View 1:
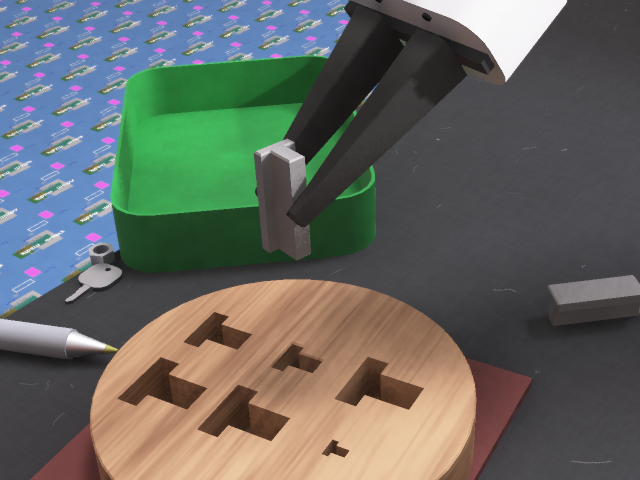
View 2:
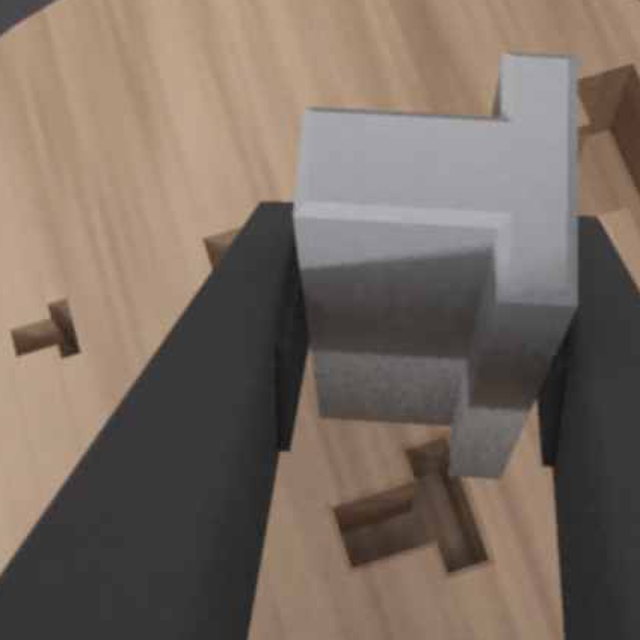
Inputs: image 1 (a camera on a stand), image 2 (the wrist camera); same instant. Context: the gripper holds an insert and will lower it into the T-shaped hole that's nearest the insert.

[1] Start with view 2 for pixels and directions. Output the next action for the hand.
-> Twist the insert 21.5° counterclockwise, as seen from its top. Then push it straight in.
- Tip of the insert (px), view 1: (291, 250)
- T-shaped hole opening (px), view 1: (299, 360)
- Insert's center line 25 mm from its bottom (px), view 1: (288, 206)
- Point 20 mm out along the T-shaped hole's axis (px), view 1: (297, 330)
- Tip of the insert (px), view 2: (412, 387)
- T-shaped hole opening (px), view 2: (404, 516)
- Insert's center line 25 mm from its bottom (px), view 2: (421, 309)
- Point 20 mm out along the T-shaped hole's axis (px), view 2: (406, 490)
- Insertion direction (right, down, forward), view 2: [0.02, 0.36, 0.93]
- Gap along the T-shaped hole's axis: 70.8 mm
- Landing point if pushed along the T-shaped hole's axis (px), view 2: (403, 513)
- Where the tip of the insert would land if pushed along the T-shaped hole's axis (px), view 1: (298, 360)
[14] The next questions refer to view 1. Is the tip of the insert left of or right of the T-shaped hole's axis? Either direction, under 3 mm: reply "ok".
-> ok
